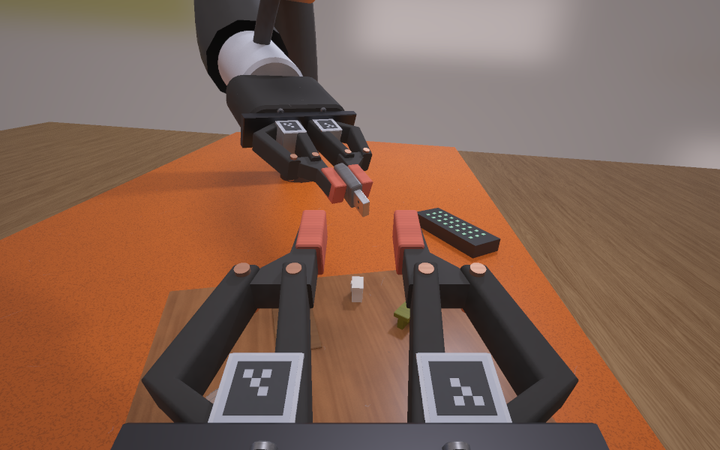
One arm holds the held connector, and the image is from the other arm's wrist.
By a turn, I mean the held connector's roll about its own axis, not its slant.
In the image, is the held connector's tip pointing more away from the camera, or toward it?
toward
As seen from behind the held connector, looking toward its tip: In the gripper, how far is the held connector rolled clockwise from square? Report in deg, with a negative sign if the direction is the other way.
+15.3
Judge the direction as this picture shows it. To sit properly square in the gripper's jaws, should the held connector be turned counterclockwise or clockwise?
clockwise
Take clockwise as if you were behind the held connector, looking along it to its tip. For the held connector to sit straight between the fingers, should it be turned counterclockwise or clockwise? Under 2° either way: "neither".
counterclockwise
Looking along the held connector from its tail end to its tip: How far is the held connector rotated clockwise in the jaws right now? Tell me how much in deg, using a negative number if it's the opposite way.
+15.3
